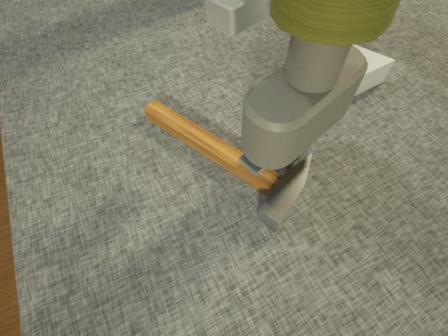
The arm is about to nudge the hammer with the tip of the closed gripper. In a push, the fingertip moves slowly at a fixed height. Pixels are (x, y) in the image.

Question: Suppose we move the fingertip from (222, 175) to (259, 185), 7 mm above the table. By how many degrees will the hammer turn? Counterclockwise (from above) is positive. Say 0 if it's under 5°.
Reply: -15
